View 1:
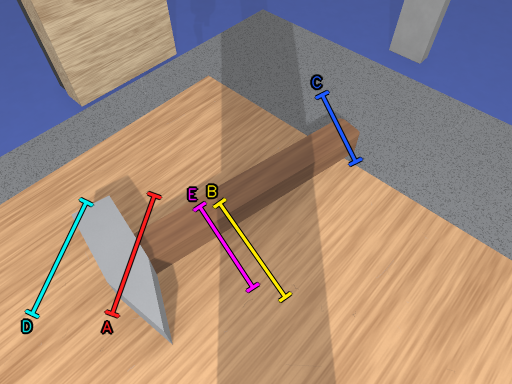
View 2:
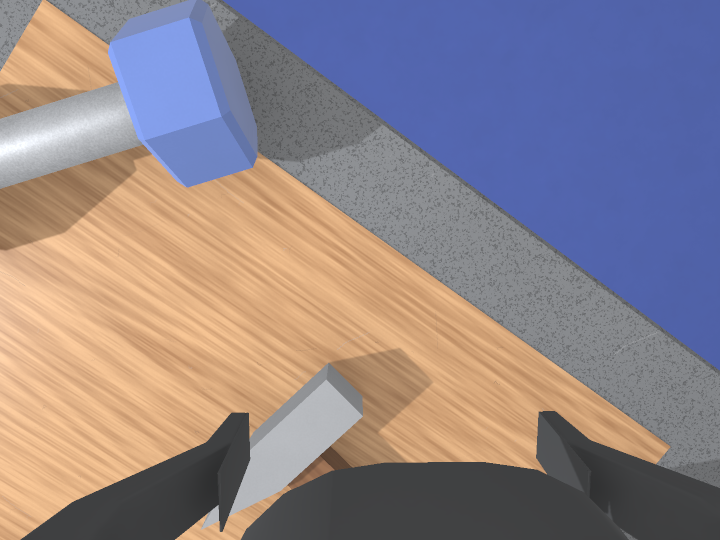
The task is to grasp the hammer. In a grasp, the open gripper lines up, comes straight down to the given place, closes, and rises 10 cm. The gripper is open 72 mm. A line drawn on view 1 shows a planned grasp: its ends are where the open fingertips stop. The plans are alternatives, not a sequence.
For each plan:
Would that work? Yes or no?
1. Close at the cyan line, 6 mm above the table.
No
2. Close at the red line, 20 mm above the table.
Yes
